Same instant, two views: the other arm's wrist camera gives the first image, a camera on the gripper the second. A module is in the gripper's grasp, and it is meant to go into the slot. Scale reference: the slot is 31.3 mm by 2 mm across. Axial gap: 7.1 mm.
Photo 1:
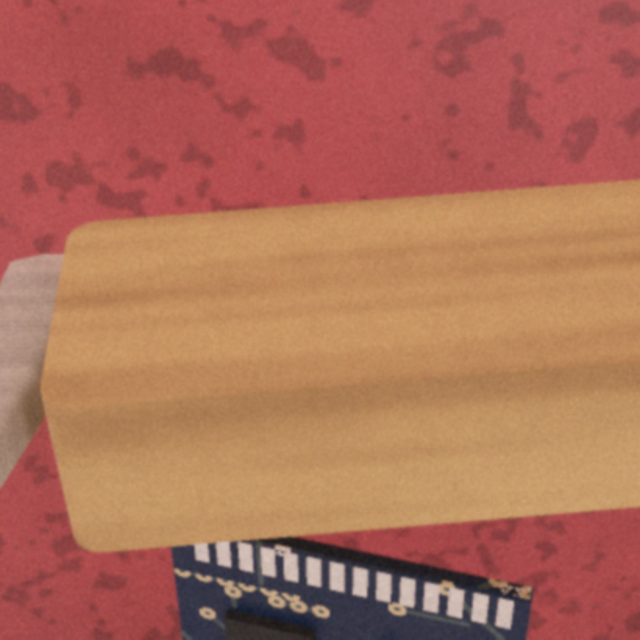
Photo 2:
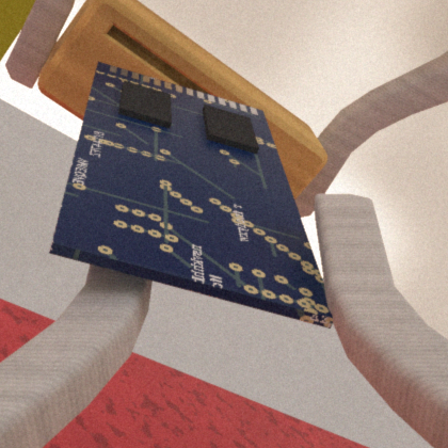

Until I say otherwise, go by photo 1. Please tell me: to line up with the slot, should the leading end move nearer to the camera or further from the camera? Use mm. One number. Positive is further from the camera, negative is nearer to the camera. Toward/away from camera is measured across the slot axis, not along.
-0.1

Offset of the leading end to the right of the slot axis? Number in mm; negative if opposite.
-0.1

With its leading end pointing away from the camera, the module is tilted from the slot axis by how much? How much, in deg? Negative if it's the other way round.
-2

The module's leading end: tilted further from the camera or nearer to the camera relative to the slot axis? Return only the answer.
Nearer

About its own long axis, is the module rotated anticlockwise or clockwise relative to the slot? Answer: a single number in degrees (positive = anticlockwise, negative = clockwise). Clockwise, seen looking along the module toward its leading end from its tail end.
19

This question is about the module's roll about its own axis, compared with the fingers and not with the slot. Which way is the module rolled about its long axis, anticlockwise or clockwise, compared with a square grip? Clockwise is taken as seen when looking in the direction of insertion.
Clockwise

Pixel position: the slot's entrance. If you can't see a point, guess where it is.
[344, 494]

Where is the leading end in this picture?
[345, 553]

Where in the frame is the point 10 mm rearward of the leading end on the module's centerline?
[345, 627]

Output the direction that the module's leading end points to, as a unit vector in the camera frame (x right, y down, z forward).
[-0.01, -0.81, -0.58]

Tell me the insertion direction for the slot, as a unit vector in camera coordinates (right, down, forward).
[-0.05, -0.83, -0.56]

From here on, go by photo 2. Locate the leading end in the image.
[180, 90]

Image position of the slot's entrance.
[178, 78]

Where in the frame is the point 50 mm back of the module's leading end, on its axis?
[189, 214]

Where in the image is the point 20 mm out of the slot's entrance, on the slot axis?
[186, 112]

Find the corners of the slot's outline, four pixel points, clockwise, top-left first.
[113, 25], [246, 120], [240, 128], [106, 34]

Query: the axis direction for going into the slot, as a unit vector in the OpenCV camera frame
[-0.04, -0.39, 0.92]

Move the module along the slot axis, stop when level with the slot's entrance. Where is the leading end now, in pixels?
[177, 78]

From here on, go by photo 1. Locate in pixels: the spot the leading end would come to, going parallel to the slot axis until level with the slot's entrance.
[343, 493]

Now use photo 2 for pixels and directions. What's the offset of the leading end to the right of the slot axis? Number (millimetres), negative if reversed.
-0.1
